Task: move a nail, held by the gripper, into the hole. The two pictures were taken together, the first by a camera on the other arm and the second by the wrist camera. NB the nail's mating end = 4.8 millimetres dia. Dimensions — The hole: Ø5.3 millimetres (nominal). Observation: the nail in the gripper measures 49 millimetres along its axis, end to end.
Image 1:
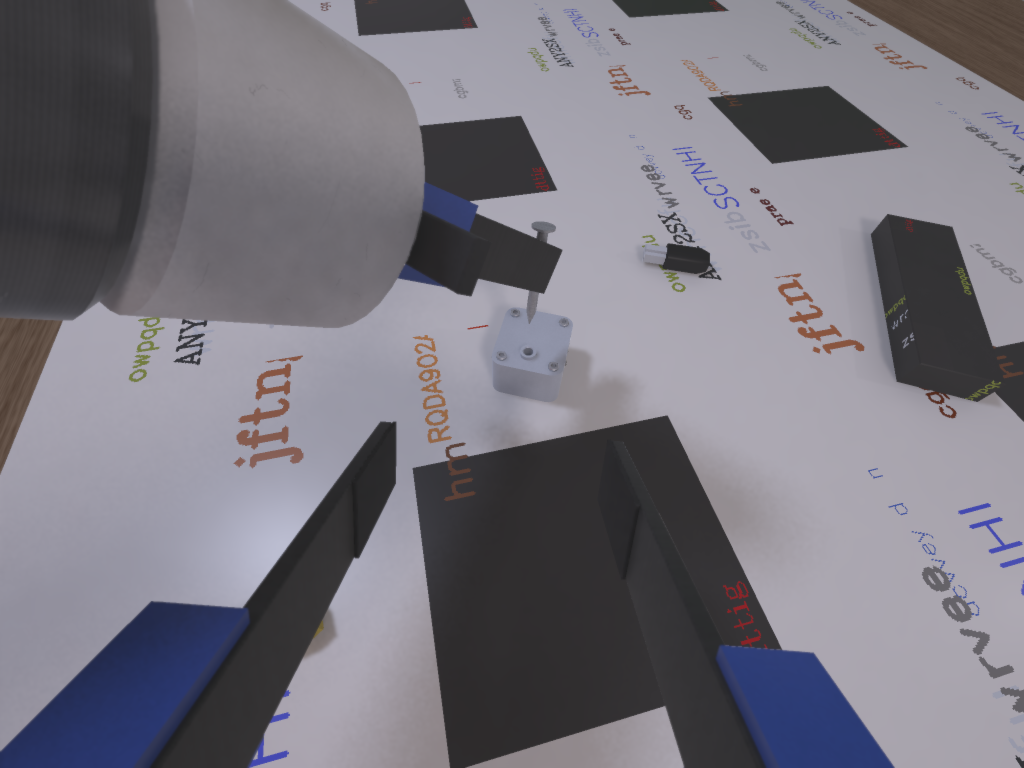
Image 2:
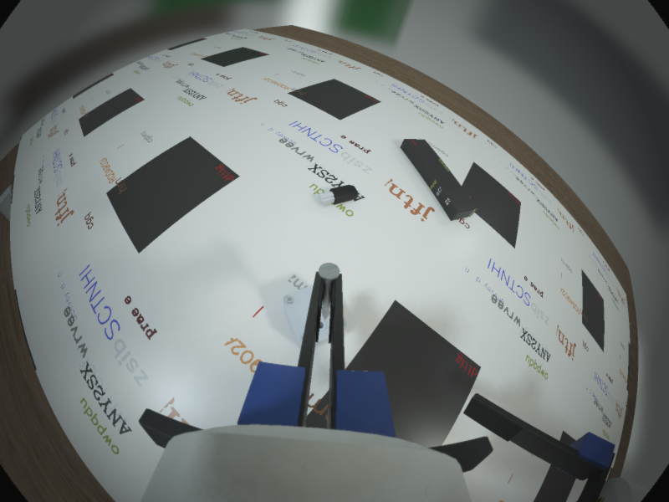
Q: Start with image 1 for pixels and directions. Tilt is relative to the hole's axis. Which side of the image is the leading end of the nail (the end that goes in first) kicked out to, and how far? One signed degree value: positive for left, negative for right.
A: 3°
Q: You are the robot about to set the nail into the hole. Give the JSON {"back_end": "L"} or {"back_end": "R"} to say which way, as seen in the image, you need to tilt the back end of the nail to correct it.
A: {"back_end": "L"}
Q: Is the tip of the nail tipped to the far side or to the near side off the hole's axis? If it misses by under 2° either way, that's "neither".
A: near side
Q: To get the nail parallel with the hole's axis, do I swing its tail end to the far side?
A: no
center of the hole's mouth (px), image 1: [528, 351]
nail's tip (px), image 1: [529, 323]
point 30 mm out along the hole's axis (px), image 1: [531, 313]
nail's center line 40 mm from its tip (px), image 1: [540, 246]
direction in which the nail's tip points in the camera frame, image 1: [-0.10, 0.77, 0.63]
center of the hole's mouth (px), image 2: [320, 324]
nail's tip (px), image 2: [325, 319]
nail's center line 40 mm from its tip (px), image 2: [328, 281]
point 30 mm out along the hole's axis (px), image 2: [326, 315]
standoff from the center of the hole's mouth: 23.5 mm
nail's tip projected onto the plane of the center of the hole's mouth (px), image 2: [319, 326]
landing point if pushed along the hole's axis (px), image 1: [526, 352]
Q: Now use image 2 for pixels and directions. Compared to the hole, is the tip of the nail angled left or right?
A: Right.
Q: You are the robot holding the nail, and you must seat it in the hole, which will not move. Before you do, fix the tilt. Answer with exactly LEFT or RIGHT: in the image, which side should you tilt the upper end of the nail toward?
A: RIGHT
